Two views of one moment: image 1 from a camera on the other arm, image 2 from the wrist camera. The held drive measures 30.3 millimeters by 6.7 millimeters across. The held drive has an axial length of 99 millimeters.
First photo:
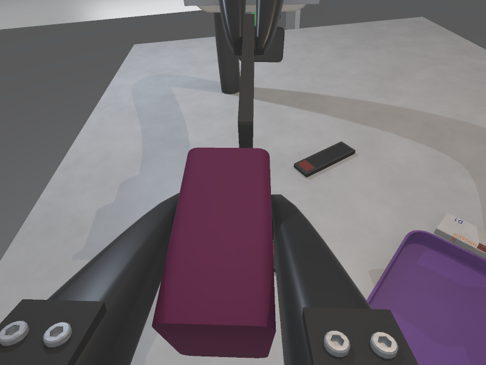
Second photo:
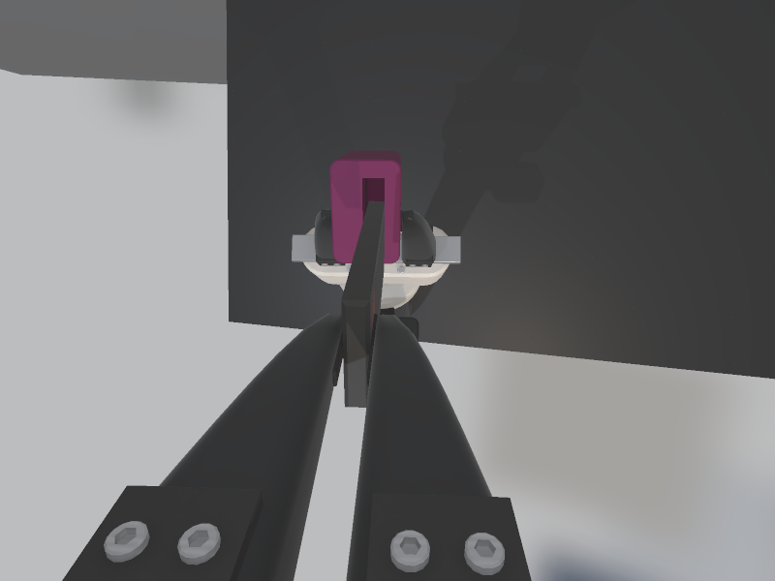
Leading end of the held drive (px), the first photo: (245, 146)
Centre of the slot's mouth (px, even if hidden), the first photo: (239, 185)
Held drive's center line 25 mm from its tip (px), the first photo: (247, 111)
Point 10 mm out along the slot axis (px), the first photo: (239, 168)
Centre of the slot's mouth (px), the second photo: (373, 214)
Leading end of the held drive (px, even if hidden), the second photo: (376, 235)
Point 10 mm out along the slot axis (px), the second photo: (372, 219)
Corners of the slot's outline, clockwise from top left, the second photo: (362, 178), (384, 178), (384, 250), (363, 249)
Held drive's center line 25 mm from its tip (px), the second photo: (373, 254)
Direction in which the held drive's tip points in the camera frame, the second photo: [0.03, -0.41, 0.91]
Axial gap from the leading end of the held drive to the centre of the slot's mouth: 19.7 mm
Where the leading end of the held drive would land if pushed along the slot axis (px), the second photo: (379, 225)
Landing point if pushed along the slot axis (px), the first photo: (244, 178)
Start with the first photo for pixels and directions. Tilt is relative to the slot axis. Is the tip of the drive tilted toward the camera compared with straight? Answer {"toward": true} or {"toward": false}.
{"toward": false}
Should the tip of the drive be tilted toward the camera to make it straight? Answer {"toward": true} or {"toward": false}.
{"toward": true}
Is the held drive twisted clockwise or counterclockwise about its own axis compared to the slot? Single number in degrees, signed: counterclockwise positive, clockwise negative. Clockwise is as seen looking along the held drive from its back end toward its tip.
-1
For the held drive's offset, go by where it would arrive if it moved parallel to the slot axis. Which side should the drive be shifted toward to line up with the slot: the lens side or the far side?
the far side
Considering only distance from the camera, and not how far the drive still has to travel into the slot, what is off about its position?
It is too close to the camera
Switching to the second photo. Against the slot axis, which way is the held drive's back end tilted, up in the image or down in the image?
Down
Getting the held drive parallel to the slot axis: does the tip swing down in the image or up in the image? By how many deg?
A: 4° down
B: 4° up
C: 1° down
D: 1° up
A
